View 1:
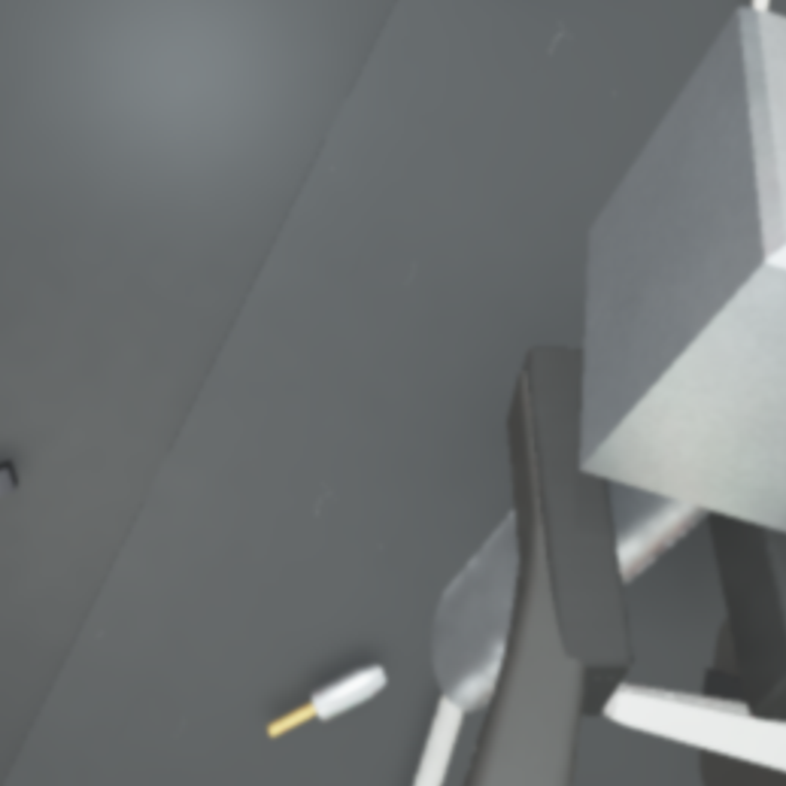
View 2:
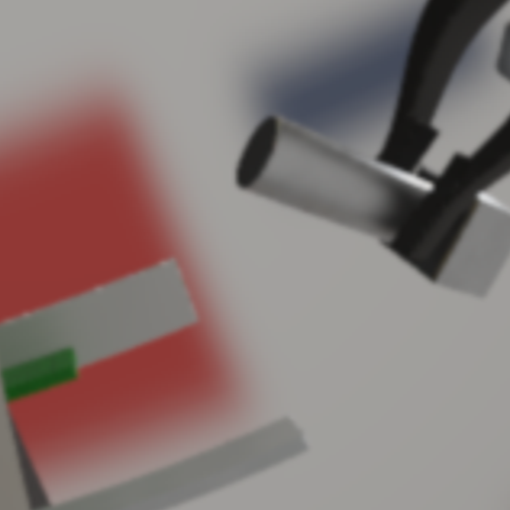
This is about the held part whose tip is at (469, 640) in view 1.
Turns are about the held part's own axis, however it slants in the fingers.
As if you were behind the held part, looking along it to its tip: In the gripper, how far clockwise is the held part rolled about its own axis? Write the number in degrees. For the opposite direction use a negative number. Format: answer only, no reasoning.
9.4
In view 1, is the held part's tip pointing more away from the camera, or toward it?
Away
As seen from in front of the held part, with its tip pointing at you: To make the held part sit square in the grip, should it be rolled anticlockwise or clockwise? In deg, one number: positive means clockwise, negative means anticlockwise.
9.4
